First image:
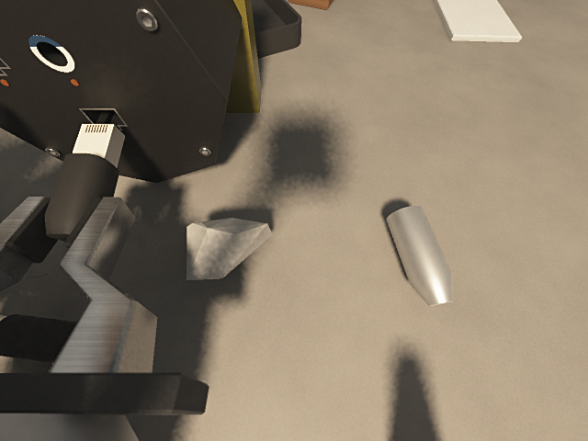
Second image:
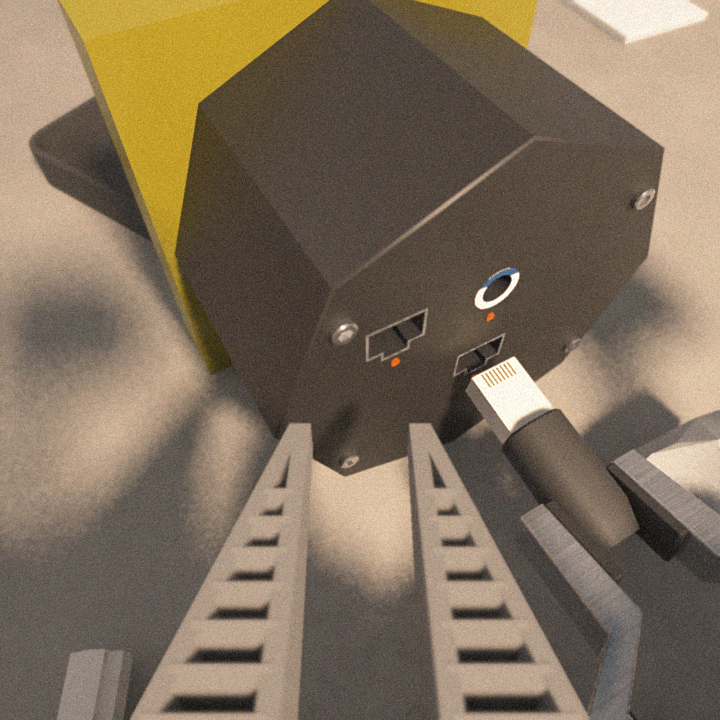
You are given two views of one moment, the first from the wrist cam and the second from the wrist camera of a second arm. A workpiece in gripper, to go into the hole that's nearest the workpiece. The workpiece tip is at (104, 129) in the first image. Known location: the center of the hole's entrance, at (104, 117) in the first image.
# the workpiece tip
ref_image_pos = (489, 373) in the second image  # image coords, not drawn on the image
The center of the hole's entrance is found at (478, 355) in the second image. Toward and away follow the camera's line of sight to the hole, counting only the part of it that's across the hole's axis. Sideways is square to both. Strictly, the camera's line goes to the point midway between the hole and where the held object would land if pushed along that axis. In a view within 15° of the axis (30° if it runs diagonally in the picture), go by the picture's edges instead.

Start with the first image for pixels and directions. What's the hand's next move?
Tilt the workpiece's back end 5.8° left and 5.1° towards the camera, pivoting on its tip. Shift the workpiece 1.7 mm left and 1.3 mm towards the camera. Then slide it straight in.
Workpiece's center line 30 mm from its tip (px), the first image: (82, 202)
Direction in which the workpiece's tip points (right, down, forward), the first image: [0.00, -0.94, 0.33]
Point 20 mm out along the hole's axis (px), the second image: (535, 422)
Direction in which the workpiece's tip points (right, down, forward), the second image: [-0.49, -0.78, 0.38]
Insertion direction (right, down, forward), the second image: [-0.49, -0.71, 0.50]
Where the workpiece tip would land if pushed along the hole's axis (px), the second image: (478, 360)
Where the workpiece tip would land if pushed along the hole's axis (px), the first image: (108, 122)
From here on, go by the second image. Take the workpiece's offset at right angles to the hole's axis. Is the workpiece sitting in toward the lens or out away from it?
out
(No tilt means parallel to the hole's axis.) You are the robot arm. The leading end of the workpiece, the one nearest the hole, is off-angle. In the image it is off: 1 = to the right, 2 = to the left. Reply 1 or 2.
1
